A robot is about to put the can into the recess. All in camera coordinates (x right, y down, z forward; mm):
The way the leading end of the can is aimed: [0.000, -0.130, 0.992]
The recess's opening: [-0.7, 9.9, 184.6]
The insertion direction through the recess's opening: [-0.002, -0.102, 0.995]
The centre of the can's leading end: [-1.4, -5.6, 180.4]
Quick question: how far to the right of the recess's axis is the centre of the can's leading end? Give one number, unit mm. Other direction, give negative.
-0.6

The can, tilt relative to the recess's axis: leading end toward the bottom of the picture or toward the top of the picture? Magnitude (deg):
Up, 2°

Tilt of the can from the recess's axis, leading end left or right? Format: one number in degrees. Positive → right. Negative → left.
0

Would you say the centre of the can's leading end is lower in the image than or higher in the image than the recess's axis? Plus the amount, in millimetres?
Higher, 15.8 mm
